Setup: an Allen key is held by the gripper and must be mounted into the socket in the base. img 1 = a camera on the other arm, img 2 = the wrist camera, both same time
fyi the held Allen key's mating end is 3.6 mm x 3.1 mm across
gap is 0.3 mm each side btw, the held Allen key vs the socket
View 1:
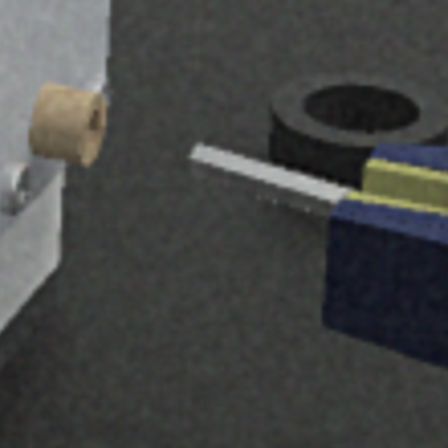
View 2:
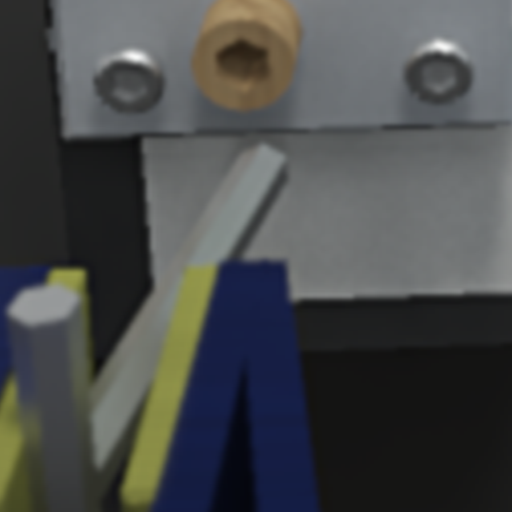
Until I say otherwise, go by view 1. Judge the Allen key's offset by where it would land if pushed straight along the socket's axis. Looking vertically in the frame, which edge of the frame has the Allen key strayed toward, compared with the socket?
The bottom edge
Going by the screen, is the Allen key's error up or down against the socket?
The error is down on the screen.
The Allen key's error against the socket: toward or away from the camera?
Away
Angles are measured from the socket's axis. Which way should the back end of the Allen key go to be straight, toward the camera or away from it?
Away from the camera, by 10°.
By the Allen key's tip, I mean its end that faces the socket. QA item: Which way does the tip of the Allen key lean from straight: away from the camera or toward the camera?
The tip leans 10° away from the camera.
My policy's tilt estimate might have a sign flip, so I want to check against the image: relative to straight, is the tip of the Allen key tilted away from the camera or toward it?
The tip is tilted away from the camera.
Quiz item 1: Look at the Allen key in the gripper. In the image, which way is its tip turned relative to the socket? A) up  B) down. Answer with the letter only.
A
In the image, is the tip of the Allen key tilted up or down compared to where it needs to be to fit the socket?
up
